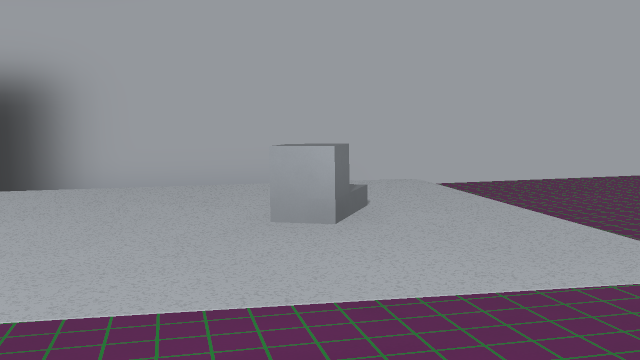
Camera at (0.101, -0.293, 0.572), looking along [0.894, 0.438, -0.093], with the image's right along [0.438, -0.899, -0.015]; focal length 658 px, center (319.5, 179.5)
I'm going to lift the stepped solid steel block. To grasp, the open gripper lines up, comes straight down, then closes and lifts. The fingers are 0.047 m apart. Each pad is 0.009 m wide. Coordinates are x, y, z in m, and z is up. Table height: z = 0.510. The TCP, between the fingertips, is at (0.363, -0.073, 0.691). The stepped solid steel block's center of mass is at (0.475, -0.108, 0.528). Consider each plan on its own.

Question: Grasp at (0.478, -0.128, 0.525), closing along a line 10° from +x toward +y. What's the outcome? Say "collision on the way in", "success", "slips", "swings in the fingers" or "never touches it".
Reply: collision on the way in

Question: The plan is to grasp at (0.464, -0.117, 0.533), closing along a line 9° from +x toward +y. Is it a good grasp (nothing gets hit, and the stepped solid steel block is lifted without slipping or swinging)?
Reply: Yes

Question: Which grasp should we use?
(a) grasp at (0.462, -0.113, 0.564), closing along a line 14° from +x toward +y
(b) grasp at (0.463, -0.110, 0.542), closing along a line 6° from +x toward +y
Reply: (b)

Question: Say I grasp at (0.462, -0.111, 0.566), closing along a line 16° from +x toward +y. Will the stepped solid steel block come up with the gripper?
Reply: No

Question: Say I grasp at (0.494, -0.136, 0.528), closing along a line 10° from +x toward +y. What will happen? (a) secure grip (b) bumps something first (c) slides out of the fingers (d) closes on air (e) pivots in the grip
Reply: b
